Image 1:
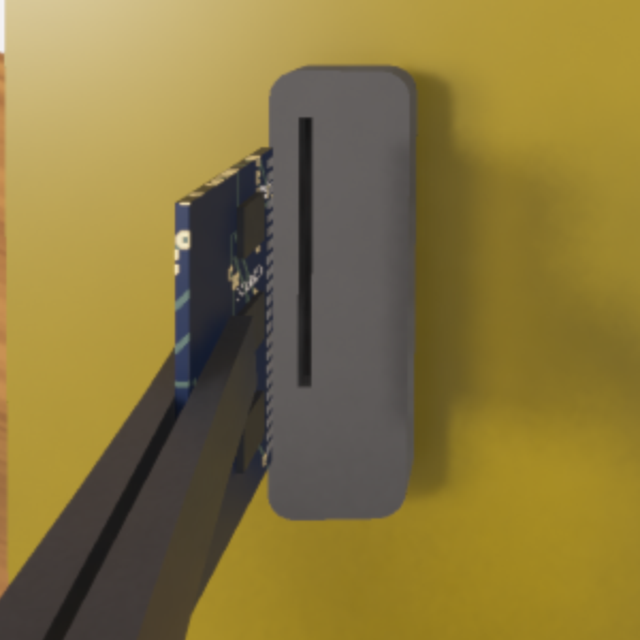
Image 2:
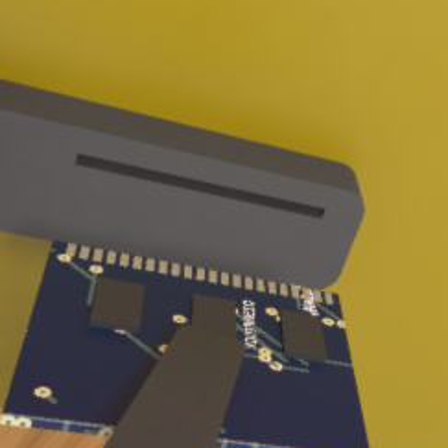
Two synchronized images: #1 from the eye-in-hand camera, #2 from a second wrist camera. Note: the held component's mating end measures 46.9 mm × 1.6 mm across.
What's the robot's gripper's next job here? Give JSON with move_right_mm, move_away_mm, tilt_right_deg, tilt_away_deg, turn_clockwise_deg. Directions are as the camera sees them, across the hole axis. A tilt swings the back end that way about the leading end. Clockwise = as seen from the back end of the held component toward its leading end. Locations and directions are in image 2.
{"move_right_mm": 0.3, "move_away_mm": -0.2, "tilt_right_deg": 0, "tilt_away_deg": 0, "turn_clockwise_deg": 0}
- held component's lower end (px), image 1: (267, 304)
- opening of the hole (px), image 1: (305, 252)
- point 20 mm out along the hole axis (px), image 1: (281, 283)
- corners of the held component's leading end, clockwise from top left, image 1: (262, 149), (273, 149), (272, 457), (261, 457)
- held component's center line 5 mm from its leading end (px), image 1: (259, 314)
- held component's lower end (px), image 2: (202, 271)
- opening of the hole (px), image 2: (206, 187)
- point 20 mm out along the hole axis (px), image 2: (205, 239)
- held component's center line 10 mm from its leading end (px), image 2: (201, 305)
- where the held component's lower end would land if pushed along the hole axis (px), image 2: (204, 188)
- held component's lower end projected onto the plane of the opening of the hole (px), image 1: (306, 254)
